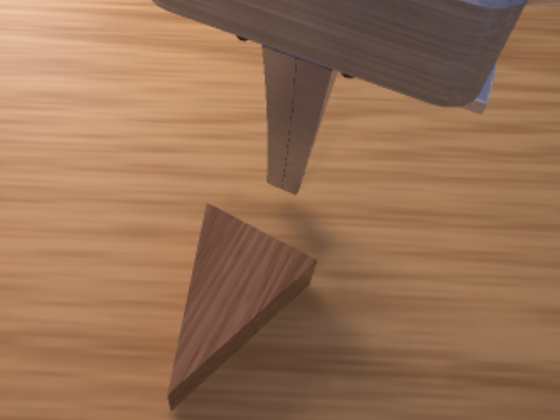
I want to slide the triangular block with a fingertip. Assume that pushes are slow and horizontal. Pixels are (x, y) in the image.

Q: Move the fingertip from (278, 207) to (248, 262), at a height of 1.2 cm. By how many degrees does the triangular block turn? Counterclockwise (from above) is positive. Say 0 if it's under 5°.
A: 0
